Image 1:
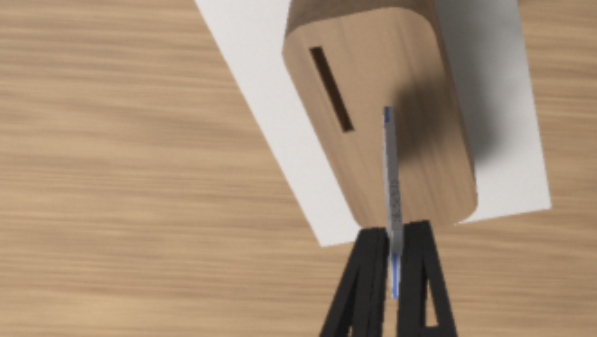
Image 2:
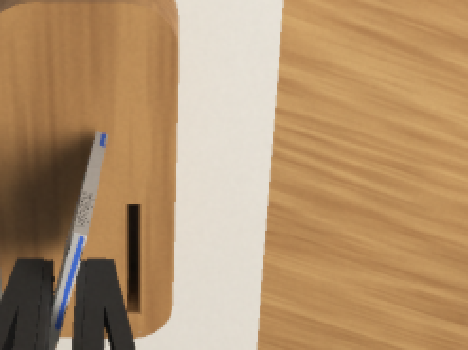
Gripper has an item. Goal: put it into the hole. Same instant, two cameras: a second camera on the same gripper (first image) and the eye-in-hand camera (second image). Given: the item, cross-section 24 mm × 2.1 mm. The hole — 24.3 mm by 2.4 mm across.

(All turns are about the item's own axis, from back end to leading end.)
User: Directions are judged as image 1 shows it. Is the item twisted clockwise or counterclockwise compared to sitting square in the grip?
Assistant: clockwise
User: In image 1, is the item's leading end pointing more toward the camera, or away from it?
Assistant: away
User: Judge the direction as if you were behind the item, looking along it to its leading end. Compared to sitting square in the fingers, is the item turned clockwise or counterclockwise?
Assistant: clockwise
